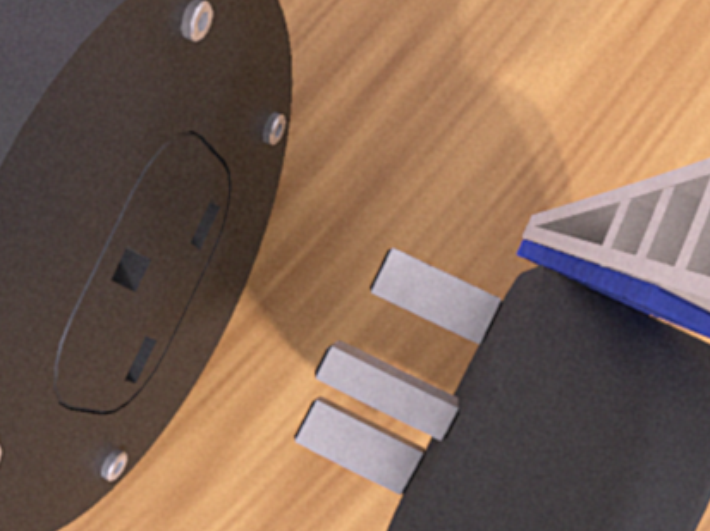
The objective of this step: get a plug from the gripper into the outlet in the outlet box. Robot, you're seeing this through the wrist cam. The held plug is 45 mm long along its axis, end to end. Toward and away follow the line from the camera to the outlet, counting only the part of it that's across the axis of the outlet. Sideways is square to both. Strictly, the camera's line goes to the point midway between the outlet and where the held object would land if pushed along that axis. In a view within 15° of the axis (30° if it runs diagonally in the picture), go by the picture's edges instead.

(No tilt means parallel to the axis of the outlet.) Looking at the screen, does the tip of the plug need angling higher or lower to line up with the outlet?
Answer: Lower
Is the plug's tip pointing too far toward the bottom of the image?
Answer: No
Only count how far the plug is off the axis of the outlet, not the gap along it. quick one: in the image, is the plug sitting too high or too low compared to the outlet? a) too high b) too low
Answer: a
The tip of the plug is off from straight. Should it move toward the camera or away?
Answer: away
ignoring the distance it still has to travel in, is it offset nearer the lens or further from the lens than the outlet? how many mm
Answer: nearer the lens, 5 mm
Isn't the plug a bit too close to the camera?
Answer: Yes
